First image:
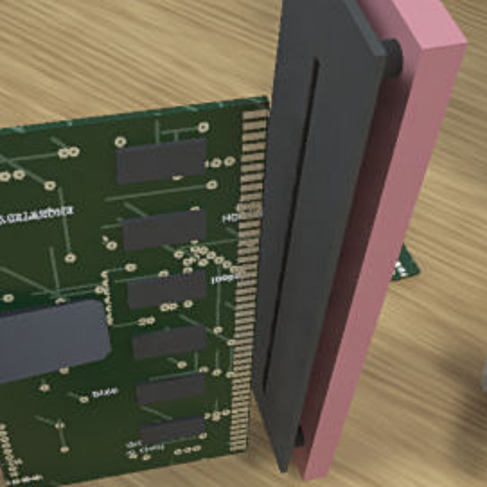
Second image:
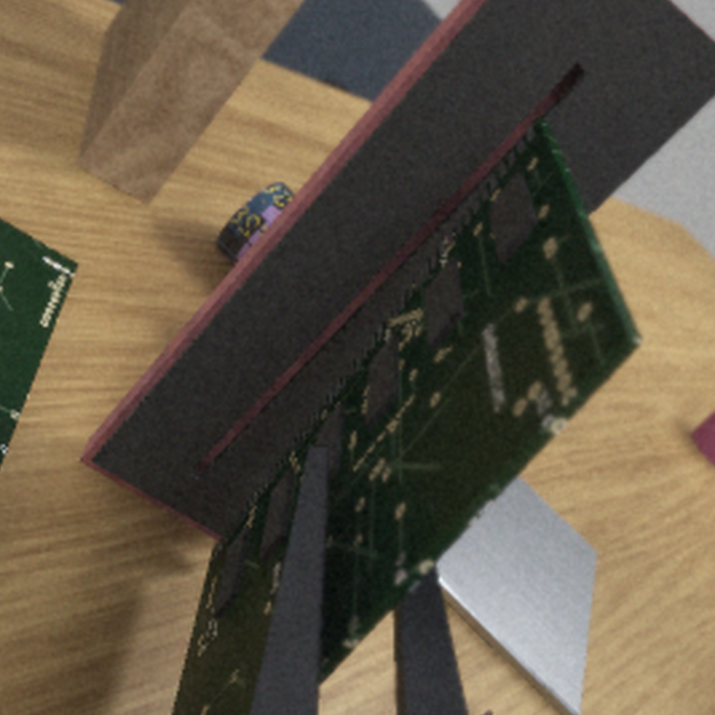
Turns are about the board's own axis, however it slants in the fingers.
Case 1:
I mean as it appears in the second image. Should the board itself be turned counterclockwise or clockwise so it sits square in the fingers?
Counterclockwise
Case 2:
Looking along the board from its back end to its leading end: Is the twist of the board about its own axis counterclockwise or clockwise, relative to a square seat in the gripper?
Clockwise
